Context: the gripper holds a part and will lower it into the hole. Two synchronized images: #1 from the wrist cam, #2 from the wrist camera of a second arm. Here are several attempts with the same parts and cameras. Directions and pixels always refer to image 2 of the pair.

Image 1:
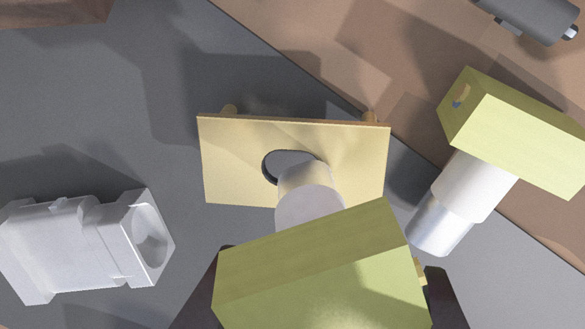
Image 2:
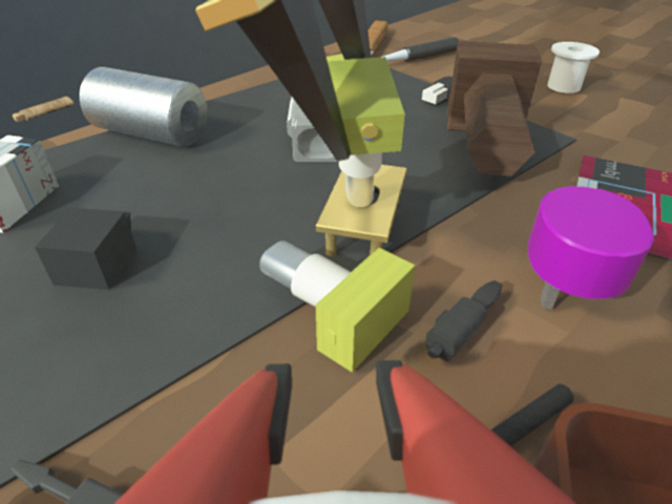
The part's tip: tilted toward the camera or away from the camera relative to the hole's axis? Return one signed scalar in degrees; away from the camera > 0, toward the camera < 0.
10.8
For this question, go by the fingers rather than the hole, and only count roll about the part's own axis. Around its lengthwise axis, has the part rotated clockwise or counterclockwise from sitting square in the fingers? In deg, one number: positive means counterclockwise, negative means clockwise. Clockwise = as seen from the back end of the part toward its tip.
21.9
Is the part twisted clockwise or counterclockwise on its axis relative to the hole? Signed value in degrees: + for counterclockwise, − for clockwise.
20.7
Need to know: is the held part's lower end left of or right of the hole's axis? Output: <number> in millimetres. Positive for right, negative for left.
-2.4
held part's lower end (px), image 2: (359,194)
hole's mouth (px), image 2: (364,194)
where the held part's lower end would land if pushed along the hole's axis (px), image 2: (359,198)
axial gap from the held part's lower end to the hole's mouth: 2.5 mm

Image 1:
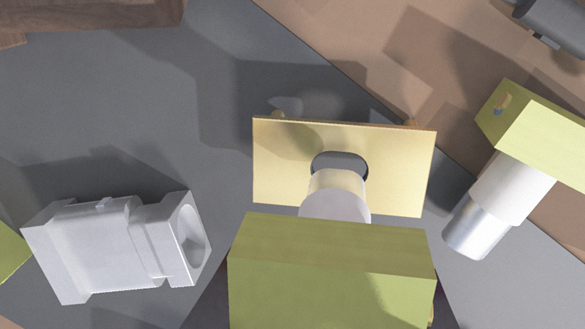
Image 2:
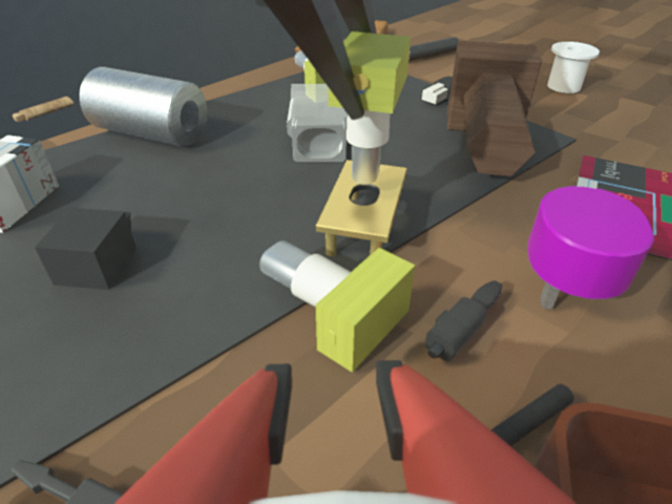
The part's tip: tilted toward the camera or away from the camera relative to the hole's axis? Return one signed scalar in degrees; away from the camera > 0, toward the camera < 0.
-0.1
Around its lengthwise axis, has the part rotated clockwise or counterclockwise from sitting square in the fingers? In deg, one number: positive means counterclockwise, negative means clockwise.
0.0
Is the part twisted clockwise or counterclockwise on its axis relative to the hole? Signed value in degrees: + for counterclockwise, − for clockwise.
0.0
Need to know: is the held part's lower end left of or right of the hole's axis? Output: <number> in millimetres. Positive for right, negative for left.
0.1
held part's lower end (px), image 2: (365,174)
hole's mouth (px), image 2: (364,194)
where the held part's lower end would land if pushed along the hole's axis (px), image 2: (364,193)
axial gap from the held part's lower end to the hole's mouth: 10.4 mm

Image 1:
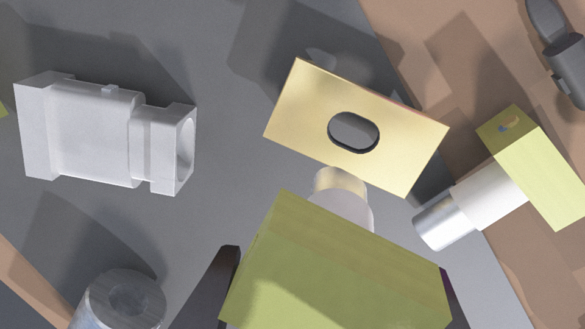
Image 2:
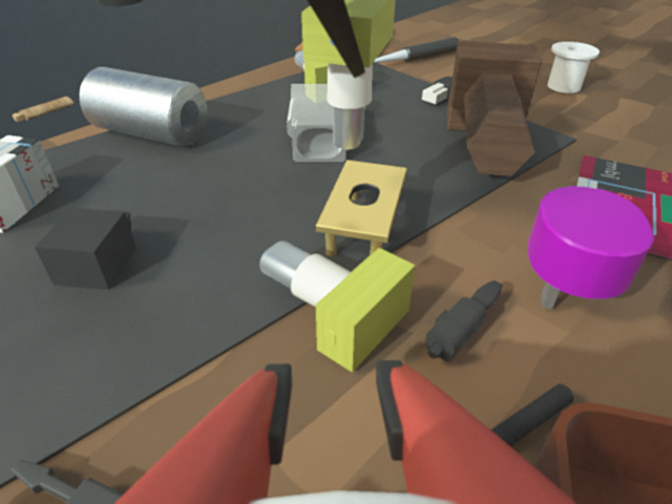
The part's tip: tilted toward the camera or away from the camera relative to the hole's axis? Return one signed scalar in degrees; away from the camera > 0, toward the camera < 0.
-0.3
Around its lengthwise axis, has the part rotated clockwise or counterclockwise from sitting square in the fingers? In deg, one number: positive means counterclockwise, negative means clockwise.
-24.0
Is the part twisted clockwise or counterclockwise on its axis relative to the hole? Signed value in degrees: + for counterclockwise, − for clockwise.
-3.0
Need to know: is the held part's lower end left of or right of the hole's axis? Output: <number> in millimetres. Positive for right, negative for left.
-8.3
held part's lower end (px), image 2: (348,140)
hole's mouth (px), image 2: (364,194)
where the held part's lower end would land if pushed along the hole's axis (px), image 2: (347,191)
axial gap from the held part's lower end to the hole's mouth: 26.8 mm
